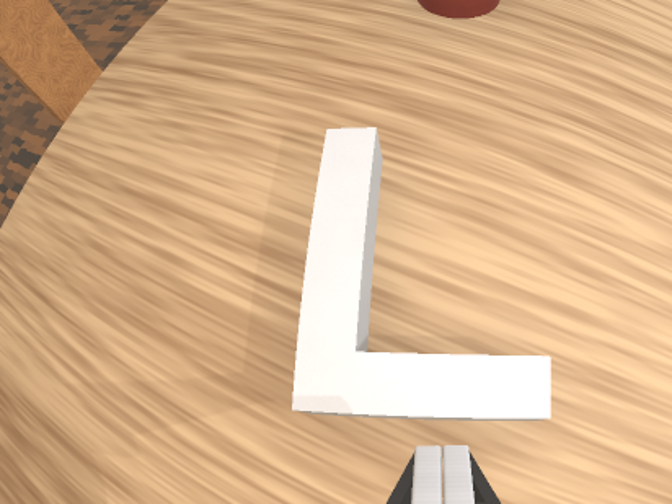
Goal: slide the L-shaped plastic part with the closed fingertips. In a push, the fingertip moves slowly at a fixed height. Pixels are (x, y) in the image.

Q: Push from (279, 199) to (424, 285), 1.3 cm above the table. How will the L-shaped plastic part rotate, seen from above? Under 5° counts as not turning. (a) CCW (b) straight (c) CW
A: c
